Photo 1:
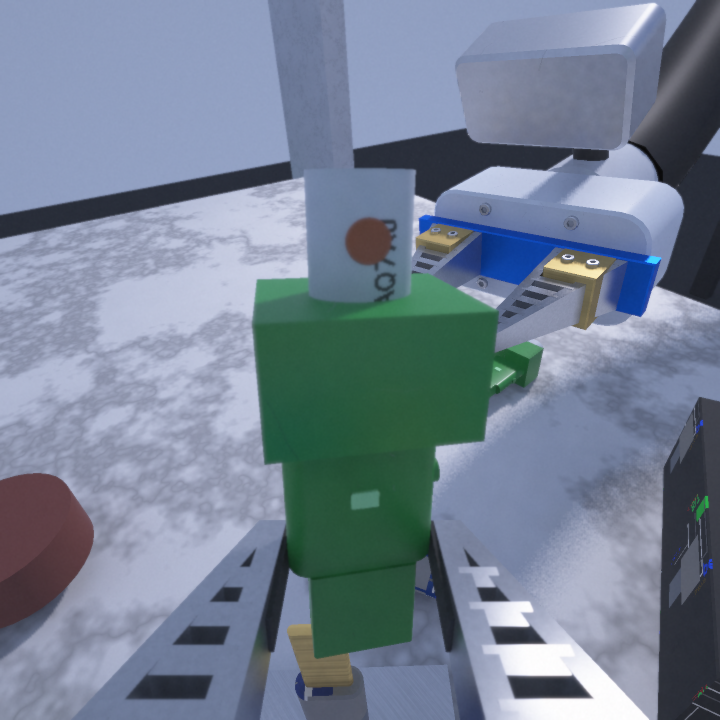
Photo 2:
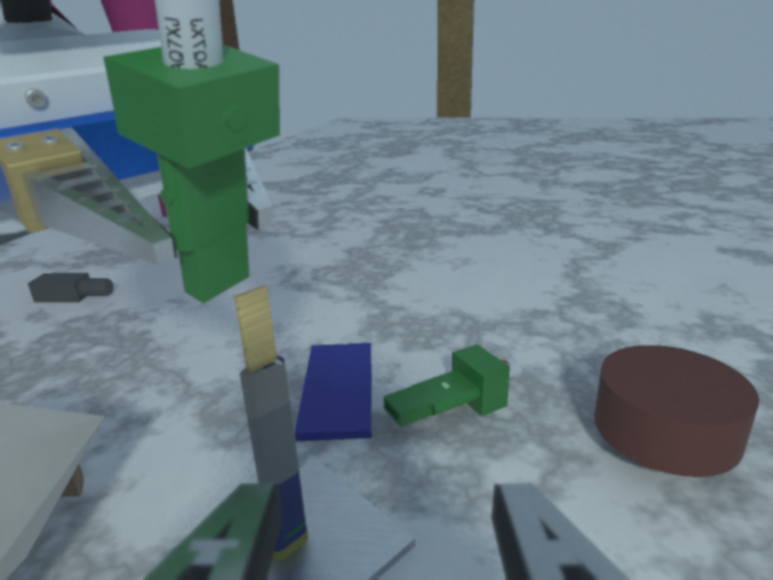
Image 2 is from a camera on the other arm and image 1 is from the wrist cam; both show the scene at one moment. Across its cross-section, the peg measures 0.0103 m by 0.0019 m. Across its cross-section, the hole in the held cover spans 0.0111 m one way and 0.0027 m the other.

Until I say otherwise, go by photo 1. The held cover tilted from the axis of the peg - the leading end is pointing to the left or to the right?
left
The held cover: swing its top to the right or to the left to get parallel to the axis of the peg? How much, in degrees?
6.8 deg left
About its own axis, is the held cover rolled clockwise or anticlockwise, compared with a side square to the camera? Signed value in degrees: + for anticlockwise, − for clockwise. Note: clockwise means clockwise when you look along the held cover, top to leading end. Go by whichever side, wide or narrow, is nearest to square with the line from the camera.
11.0
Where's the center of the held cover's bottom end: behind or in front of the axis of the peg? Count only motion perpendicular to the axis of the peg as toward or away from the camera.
in front
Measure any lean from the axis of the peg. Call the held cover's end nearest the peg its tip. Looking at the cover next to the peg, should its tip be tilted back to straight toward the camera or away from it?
Its tip should be tilted back away from the camera.
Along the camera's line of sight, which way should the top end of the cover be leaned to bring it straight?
Toward the camera
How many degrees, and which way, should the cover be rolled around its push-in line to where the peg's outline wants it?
10.9° clockwise.
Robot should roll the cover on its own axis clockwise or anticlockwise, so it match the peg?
clockwise
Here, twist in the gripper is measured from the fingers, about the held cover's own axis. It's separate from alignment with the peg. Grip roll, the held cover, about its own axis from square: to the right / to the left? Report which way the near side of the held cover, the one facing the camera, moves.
right
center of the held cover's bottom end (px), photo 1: x=360, y=629
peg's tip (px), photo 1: x=315, y=629
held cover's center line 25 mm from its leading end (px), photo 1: x=360, y=508
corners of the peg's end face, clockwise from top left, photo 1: x=288, y=624, x=343, y=622, x=343, y=634, x=286, y=636
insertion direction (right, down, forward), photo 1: [0.06, 0.81, 0.59]
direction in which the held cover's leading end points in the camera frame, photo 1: [0.00, 0.93, 0.36]
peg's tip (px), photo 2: x=251, y=291
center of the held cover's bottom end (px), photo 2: x=217, y=284
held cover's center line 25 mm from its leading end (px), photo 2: x=209, y=202
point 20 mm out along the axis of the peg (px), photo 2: x=240, y=222
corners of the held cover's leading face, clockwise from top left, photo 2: x=183, y=291, x=231, y=265, x=250, y=277, x=203, y=304
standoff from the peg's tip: 4.2 mm
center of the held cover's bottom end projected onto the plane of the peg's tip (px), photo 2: x=220, y=298
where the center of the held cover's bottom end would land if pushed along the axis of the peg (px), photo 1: x=361, y=640
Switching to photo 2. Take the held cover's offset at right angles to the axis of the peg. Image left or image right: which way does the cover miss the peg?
Image left
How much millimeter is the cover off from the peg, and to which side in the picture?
8.3 mm to the left
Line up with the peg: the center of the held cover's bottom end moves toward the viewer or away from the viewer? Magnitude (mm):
1.7 mm away
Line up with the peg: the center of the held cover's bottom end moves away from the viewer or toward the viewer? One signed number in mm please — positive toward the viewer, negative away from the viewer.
-1.7
